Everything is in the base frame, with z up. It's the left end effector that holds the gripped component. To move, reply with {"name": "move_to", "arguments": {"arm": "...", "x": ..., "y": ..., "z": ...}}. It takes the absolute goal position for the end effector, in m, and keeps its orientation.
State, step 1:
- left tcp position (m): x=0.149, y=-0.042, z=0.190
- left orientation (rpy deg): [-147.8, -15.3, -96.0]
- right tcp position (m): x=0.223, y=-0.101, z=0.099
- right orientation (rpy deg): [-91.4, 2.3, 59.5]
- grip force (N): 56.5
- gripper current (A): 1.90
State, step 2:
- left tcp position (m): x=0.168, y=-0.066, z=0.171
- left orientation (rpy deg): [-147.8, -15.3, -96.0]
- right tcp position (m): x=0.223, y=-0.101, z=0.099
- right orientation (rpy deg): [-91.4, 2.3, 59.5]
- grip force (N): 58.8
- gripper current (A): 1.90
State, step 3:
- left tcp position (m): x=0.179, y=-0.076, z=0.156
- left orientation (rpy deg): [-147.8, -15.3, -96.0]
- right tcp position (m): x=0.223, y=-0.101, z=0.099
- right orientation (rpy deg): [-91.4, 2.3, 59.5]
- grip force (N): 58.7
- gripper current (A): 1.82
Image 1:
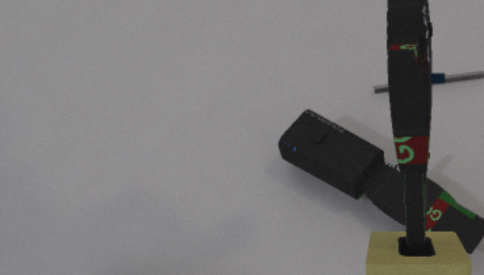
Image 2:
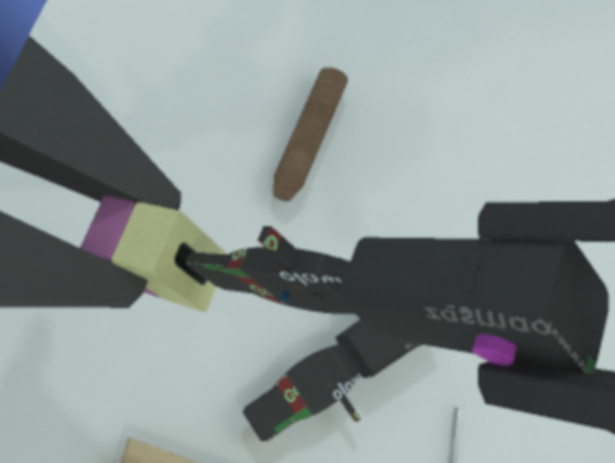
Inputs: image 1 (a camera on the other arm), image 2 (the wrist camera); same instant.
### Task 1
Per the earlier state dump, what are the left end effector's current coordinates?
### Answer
x=0.179, y=-0.076, z=0.156

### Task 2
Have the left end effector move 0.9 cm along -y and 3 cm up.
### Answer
{"name": "move_to", "arguments": {"arm": "left", "x": 0.179, "y": -0.085, "z": 0.186}}
